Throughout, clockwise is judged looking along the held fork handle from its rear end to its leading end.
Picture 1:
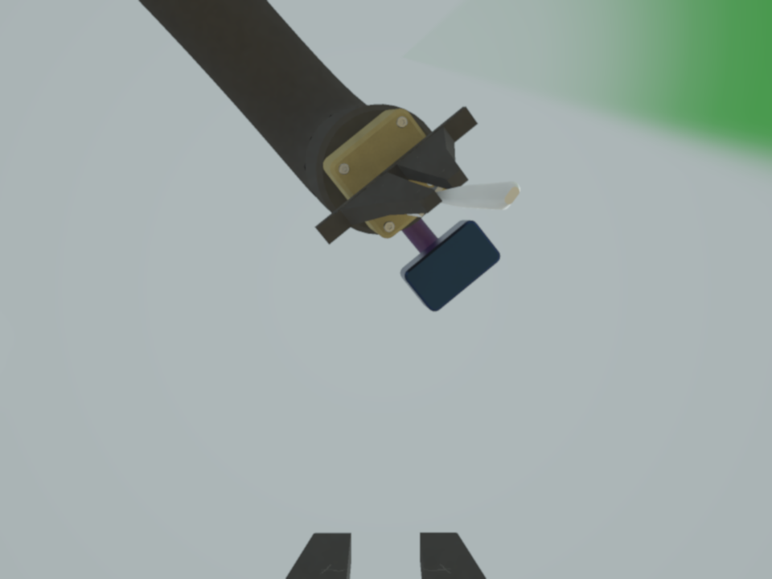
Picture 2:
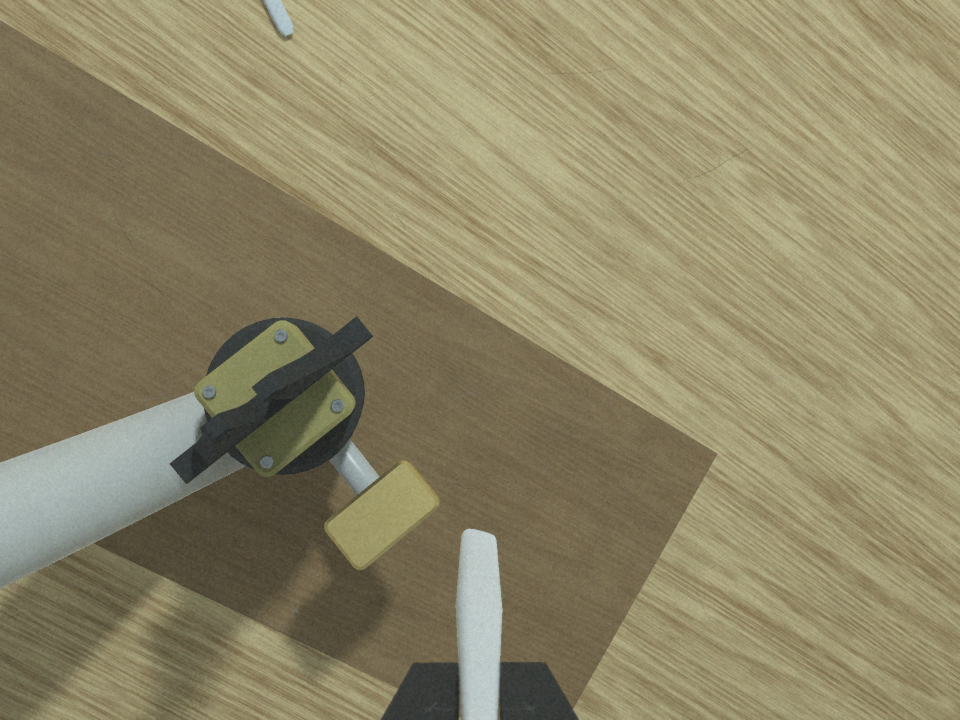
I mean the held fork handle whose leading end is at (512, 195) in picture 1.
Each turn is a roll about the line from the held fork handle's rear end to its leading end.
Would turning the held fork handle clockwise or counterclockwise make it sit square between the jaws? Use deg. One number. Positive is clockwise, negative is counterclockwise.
-15
